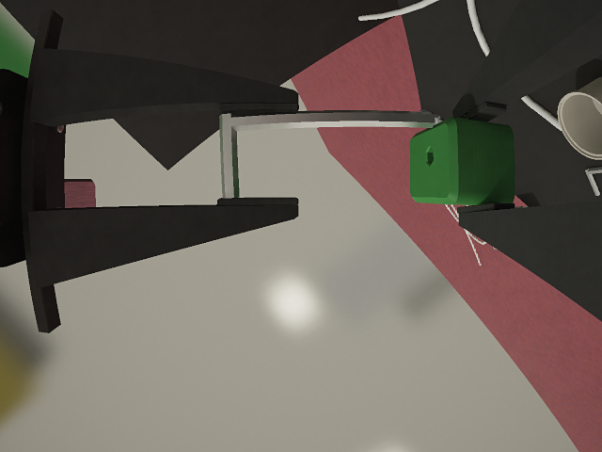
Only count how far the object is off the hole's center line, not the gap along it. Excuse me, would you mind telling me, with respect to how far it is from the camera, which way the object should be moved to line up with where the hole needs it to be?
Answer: Farther from the camera
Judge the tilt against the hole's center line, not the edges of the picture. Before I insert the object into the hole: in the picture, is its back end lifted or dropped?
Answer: Dropped
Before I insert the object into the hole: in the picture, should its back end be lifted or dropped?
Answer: Lifted
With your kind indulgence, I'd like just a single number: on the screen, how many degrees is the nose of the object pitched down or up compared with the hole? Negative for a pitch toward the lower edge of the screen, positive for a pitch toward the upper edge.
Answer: +3°
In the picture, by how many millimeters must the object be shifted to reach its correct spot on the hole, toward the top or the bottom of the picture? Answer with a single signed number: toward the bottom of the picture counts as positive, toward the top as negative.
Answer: +11.3 mm
